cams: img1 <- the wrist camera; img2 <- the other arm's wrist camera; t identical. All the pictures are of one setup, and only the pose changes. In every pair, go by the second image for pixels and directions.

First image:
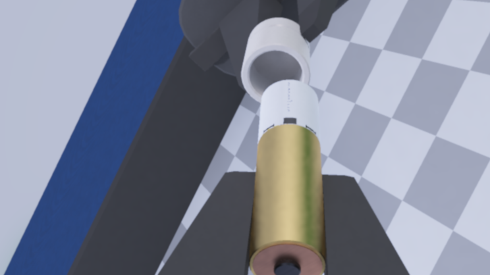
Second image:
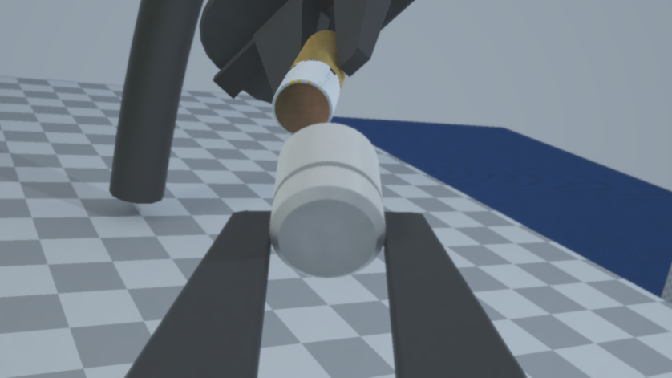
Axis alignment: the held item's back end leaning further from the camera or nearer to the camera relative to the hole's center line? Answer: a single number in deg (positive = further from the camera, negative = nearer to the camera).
7.6
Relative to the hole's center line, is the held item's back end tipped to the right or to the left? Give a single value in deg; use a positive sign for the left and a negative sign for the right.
-6.9
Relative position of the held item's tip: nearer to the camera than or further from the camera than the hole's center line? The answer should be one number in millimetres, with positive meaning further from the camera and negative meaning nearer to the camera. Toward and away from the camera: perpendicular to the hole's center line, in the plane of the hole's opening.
0.3
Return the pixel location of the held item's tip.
(301, 109)
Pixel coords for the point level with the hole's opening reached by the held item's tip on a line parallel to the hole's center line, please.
(297, 166)
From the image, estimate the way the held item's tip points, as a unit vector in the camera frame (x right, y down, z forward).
[-0.13, 0.39, -0.91]

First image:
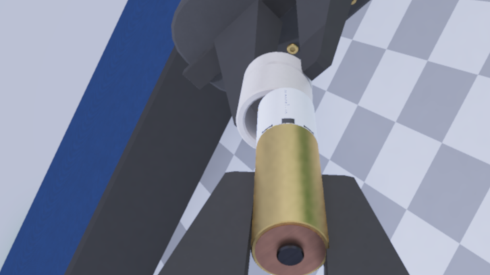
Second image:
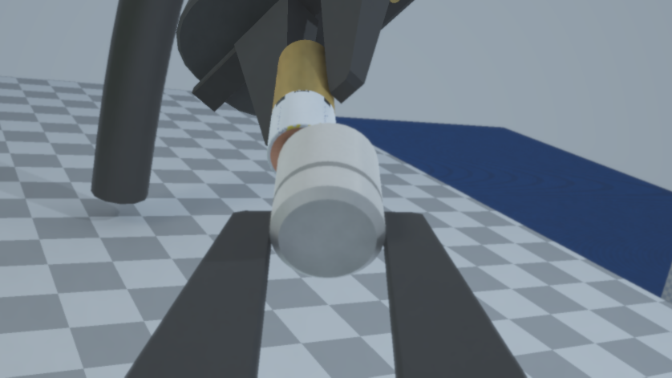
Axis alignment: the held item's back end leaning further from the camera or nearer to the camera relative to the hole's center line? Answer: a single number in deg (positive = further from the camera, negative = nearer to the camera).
2.3
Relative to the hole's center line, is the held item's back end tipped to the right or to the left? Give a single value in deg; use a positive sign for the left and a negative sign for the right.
0.9
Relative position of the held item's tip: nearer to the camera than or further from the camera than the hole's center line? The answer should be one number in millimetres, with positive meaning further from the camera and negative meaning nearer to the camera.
-0.9
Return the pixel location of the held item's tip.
(301, 156)
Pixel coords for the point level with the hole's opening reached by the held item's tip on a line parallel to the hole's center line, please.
(301, 161)
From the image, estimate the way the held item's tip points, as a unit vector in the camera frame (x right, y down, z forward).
[0.00, 0.49, -0.87]
